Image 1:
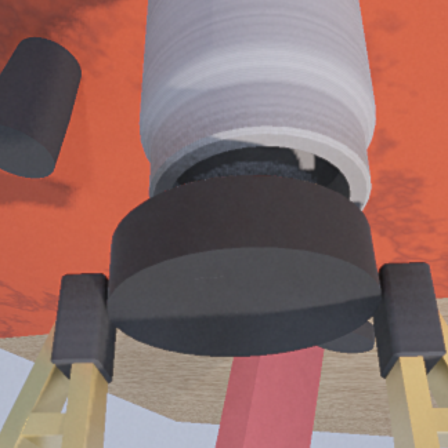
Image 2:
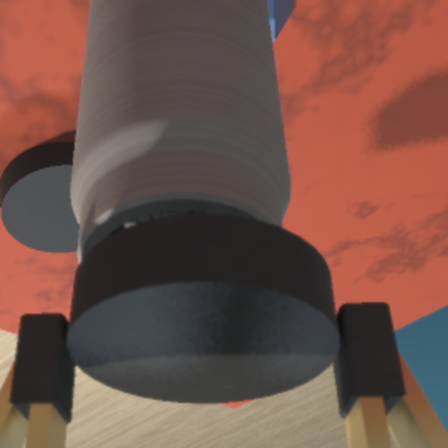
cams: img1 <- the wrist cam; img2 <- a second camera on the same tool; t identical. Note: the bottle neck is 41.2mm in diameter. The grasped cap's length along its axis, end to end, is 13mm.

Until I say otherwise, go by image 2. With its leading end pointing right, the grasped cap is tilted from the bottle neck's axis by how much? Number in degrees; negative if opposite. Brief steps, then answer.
Leading end at (200, 294)
10 mm back along its center line: (200, 341)
If it were straight, that would be at (202, 341)
The difference has a component of 1.5 px left
At about 5.58 px/mm, that's 1.5 / 5.58 = 0.3 mm
Its rear end leans asin(0.3 / 10) = 2° that way, so its leading end points right
So: 2

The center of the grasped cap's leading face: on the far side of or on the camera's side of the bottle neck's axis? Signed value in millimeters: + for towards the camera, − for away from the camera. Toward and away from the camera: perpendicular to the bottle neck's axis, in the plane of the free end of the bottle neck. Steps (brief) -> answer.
Image 2: leading end at (200, 294), bottle neck at (180, 266)
Image 1: leading end at (239, 251), bottle neck at (258, 204)
Let g be the gap along the axis, d the offset away from image 2's camera, and s the offset to the right in image 2
s ≈ 3.7 mm
In image 2 it looks 5.4 mm out along the axis: 0.82 g + 0.57 d - 0.01 s = 5.4
In image 1 it looks 8.5 mm out along the axis: 0.83 g - 0.56 d - 0.03 s = 8.5
Solving: g = 8.5 mm, d = -2.7 mm
So: 2.7

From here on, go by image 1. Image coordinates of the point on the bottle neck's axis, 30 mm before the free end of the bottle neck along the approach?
(264, 356)

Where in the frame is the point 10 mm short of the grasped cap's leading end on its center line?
(241, 300)

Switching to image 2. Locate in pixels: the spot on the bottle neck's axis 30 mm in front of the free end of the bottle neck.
(182, 407)

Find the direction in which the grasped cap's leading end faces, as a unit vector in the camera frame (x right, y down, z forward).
[0.04, -0.88, 0.47]

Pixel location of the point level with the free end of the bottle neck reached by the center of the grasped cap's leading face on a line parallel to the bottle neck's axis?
(199, 257)

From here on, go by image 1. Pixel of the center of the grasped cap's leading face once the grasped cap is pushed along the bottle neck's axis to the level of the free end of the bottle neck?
(238, 213)

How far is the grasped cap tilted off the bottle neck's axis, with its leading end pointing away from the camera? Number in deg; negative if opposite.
0

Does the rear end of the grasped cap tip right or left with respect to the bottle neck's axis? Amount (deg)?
2 degrees right
